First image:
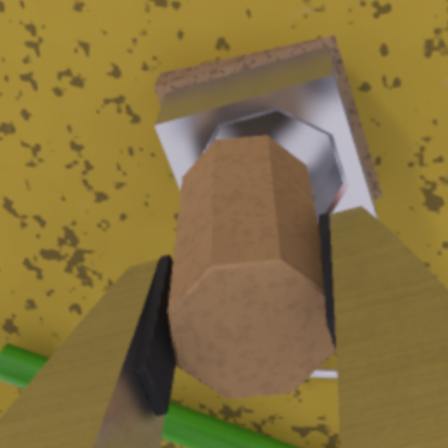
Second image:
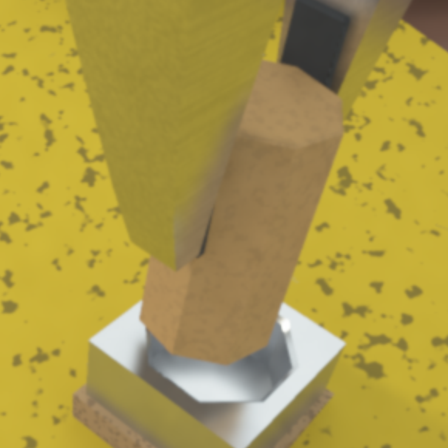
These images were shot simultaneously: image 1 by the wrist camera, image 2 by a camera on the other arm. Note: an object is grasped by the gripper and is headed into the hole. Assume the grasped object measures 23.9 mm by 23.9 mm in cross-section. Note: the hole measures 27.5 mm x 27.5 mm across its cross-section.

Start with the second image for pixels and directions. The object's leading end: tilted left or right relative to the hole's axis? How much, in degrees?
1° left
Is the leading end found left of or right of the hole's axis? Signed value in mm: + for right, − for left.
-4
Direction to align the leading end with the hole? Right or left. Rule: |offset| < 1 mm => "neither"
Right
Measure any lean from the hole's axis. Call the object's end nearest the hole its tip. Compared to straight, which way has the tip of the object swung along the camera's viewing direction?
Toward the camera
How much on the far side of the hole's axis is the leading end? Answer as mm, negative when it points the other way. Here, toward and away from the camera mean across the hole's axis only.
-2
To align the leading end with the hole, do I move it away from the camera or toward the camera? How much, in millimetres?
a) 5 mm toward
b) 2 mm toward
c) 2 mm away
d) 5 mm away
c
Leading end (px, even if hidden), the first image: [246, 192]
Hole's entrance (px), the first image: [270, 179]
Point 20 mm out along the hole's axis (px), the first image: [269, 231]
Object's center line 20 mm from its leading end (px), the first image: [249, 246]
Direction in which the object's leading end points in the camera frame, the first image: [-0.04, -0.39, 0.92]
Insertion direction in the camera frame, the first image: [0.02, -0.42, 0.91]
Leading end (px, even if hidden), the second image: [205, 316]
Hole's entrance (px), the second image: [221, 341]
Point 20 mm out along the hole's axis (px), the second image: [240, 267]
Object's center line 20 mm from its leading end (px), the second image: [227, 231]
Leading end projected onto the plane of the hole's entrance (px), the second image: [198, 344]
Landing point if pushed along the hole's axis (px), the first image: [248, 173]
